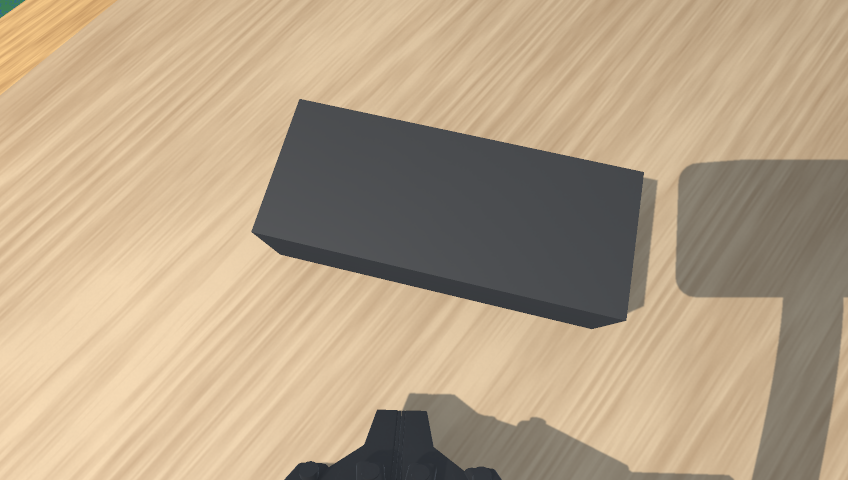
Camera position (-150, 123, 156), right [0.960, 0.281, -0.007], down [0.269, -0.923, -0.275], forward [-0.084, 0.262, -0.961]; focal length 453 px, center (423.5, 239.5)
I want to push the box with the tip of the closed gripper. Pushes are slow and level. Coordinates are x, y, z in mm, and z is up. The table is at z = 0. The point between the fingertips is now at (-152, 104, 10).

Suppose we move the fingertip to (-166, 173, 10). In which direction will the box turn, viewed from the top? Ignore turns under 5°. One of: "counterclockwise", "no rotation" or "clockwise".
clockwise
